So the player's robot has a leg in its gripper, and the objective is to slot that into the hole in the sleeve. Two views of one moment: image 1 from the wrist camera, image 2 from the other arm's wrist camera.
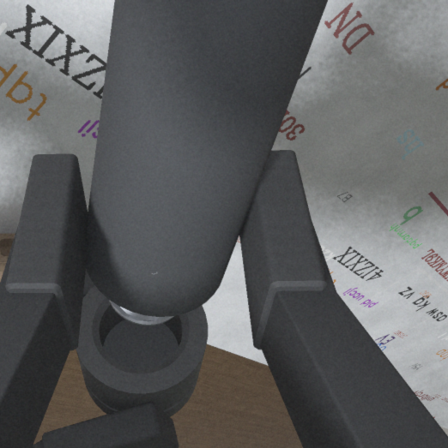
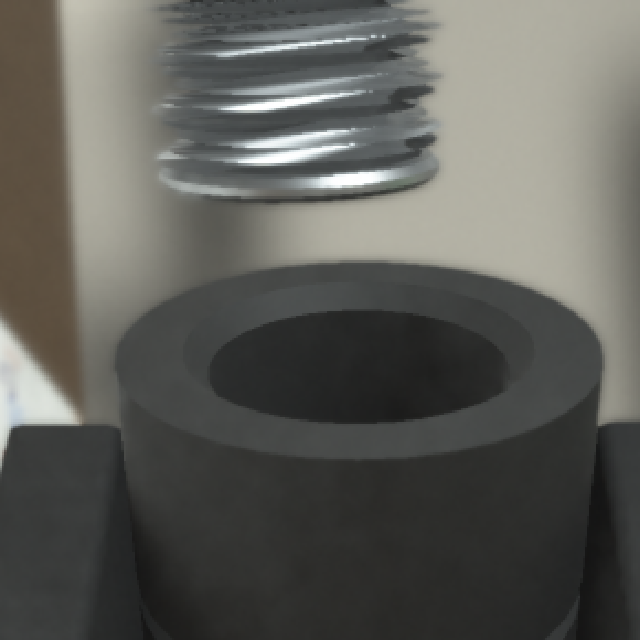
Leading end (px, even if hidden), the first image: (145, 291)
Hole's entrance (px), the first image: (140, 326)
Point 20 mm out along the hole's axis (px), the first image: (140, 279)
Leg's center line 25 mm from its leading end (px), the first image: (165, 211)
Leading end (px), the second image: (300, 179)
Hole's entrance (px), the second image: (358, 345)
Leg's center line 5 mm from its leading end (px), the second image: (296, 82)
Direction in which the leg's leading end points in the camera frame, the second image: [0.03, 0.90, 0.44]
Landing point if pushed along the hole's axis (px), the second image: (304, 334)
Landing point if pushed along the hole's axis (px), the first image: (145, 311)
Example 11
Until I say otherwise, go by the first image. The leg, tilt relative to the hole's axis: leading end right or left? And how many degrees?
7° left
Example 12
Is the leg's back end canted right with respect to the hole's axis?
Yes
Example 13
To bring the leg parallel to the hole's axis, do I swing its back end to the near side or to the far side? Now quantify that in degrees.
3° to the near side
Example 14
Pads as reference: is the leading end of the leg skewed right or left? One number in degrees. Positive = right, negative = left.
-9
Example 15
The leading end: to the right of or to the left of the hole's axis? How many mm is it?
1 mm right
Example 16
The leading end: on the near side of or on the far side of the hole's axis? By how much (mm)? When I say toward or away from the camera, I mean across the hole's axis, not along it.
3 mm to the far side
